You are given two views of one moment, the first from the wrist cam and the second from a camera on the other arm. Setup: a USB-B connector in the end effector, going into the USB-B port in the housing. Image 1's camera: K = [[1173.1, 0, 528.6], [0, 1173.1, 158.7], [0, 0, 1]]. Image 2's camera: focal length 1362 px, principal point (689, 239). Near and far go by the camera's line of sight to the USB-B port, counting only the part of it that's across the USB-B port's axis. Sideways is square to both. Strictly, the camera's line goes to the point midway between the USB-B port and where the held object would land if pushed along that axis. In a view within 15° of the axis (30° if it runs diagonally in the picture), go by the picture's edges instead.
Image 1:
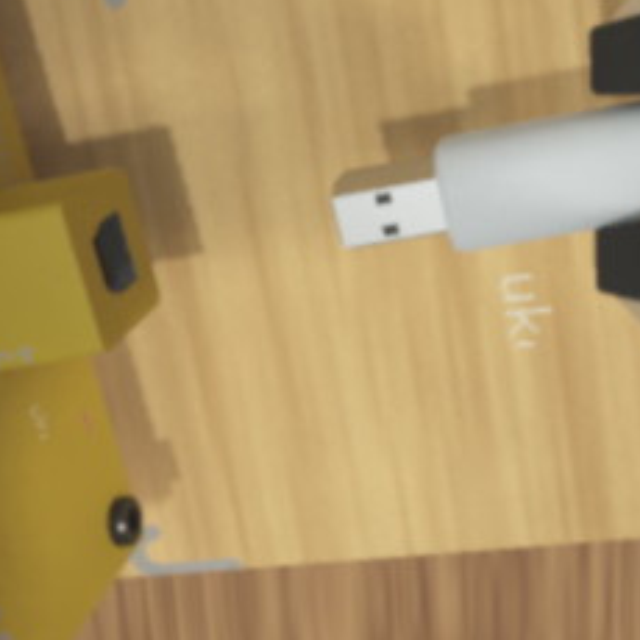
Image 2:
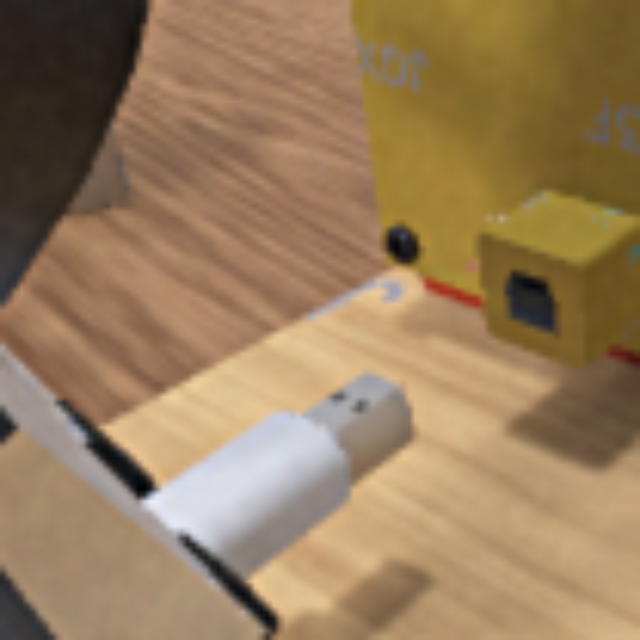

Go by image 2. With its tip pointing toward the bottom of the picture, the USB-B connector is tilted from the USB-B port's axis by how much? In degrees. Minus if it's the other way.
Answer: 0
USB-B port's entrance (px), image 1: (114, 255)
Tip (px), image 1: (343, 213)
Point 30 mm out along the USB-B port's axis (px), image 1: (370, 209)
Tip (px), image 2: (388, 402)
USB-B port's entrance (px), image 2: (531, 301)
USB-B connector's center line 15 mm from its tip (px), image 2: (292, 470)
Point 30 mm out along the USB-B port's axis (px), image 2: (370, 416)
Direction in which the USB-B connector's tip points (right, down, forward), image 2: [0.54, -0.41, 0.73]
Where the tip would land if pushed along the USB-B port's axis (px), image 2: (531, 300)
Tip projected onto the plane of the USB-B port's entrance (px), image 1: (113, 255)
